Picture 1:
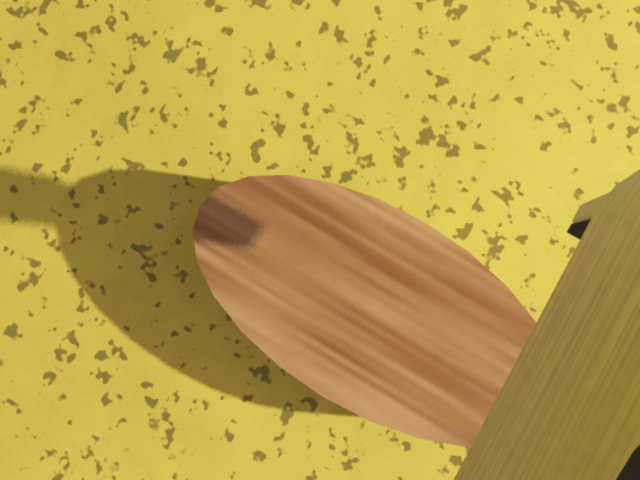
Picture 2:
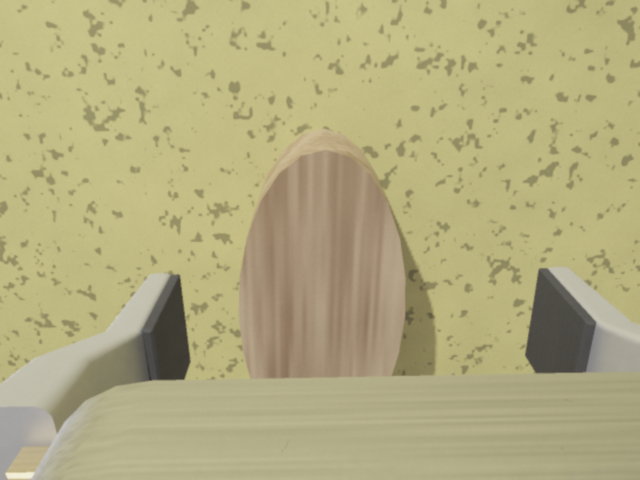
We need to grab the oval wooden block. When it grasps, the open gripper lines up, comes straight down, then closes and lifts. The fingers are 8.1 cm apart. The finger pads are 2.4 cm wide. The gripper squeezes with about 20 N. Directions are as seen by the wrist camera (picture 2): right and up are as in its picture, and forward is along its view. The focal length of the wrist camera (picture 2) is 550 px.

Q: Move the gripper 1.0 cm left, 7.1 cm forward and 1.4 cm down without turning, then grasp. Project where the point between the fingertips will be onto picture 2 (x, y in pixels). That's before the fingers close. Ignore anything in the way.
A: [318, 326]

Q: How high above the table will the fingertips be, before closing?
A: 3.0 cm

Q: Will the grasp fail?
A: No

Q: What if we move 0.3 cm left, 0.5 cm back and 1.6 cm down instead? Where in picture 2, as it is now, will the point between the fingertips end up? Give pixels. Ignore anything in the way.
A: [345, 387]

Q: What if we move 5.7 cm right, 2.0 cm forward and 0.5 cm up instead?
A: [561, 288]
